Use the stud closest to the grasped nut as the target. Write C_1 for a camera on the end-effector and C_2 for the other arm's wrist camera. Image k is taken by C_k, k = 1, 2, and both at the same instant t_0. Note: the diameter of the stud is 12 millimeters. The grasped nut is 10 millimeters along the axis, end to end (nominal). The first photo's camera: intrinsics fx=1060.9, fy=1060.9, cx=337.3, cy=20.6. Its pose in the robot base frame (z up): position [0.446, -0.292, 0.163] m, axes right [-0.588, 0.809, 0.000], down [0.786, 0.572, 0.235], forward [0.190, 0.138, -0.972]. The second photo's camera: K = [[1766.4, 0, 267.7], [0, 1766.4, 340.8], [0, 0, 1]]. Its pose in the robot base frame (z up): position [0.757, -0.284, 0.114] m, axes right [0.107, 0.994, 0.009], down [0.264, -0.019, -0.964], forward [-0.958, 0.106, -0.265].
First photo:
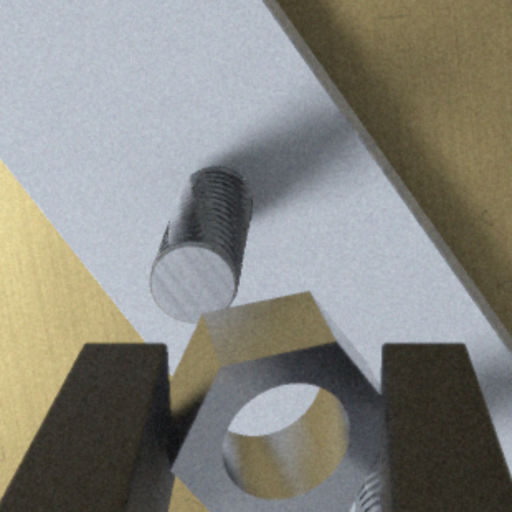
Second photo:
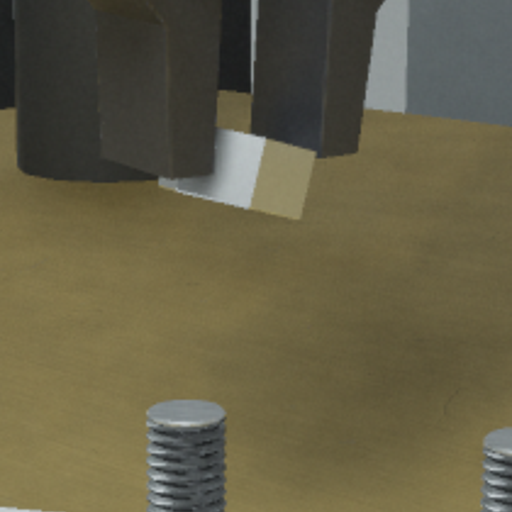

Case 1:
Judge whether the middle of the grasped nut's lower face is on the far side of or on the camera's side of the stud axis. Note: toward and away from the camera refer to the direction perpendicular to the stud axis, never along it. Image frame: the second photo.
far side
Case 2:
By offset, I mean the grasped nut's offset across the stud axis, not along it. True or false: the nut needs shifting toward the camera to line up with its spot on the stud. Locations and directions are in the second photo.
True
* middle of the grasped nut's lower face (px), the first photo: (263, 382)
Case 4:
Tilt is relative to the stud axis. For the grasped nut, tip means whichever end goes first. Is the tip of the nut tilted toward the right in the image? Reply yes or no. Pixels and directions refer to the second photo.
no
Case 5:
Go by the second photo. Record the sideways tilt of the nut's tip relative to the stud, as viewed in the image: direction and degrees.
Left, 13°
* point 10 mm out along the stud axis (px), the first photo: (182, 323)
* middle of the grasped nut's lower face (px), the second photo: (228, 203)
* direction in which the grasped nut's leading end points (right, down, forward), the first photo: [-0.28, -0.24, 0.93]
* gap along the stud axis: 29 mm
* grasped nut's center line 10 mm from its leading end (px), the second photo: (243, 136)
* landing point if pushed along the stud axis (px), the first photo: (278, 257)
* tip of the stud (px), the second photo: (186, 410)
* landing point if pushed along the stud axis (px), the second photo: (227, 390)
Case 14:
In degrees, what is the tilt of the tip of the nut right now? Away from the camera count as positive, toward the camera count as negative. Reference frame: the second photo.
-10°
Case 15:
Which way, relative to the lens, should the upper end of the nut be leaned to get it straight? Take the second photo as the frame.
Toward the lens
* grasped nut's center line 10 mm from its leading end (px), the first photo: (286, 441)
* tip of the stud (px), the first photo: (192, 284)
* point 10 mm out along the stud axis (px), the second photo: (185, 344)
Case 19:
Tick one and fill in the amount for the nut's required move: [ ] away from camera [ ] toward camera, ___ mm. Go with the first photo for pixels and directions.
Away from camera, 6 mm
